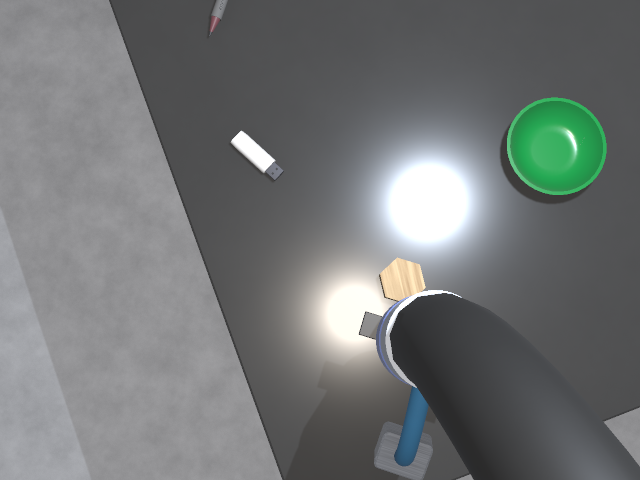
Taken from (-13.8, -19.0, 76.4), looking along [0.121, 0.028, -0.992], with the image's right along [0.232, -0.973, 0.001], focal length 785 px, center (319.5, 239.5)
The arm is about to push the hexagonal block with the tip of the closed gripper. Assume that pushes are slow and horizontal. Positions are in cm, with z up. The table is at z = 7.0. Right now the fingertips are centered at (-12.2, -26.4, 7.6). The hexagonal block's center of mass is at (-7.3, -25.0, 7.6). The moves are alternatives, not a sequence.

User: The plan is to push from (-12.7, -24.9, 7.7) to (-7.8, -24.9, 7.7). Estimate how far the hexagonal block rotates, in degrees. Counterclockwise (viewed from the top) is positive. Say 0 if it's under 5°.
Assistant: 0

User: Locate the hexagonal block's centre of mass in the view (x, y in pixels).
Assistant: (401, 281)

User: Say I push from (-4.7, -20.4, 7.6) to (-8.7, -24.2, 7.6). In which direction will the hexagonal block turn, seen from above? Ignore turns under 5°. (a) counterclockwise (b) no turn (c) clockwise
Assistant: a

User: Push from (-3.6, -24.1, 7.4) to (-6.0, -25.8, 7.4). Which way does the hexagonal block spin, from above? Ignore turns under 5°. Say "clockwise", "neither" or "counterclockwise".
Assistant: clockwise
